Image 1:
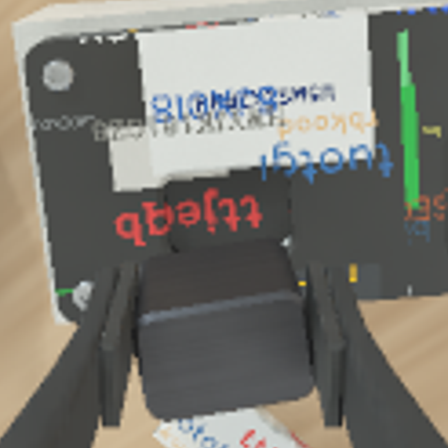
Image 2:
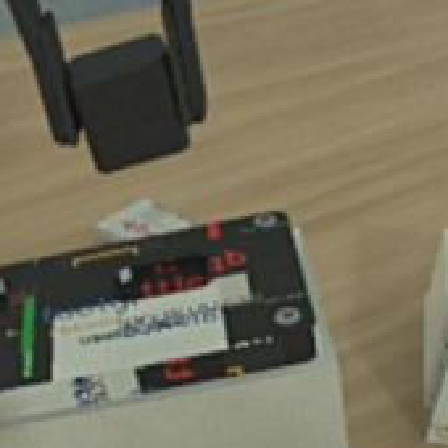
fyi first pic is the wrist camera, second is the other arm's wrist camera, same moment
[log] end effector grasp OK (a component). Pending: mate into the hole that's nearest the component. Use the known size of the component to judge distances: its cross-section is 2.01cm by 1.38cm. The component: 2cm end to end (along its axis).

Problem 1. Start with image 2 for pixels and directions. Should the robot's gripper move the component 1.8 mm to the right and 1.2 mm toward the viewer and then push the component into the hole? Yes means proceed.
No. That move goes the wrong way. Swing the component's tail end 3.0° to the right, pivoting on its leading end. Turn it 4.0° clockwise, as seen from its tail end. Move the component 1.8 mm to the left and 1.2 mm toward the viewer. Then slide it straight in.
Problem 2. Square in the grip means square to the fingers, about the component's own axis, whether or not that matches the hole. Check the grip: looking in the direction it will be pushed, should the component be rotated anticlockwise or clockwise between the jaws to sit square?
It should be rotated clockwise between the jaws.
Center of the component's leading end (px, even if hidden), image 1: (217, 292)
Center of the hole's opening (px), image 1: (228, 214)
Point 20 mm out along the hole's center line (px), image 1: (229, 257)
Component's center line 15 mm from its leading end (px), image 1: (223, 340)
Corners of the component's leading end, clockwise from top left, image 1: (140, 261), (279, 238), (293, 323), (156, 346)
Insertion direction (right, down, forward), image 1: [0.00, -0.24, 0.97]
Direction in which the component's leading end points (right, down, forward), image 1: [-0.05, -0.24, 0.97]
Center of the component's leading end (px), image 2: (142, 149)
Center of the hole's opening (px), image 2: (162, 274)
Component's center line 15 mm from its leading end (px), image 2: (122, 81)
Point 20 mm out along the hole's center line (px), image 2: (143, 195)
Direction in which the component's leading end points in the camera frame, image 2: [0.25, 0.73, 0.64]
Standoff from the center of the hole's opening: 29.8 mm
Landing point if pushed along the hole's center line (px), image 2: (169, 269)
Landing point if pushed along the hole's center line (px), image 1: (218, 223)
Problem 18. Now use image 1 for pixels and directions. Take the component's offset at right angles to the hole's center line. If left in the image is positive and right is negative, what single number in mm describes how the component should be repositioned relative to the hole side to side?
-1.6 mm
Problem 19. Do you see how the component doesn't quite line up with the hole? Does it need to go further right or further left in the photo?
It needs to go further right.
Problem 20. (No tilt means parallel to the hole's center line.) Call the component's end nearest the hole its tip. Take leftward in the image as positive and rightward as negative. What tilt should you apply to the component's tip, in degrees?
-3.0°
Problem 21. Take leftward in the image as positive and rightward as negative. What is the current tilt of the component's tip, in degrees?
3.0°
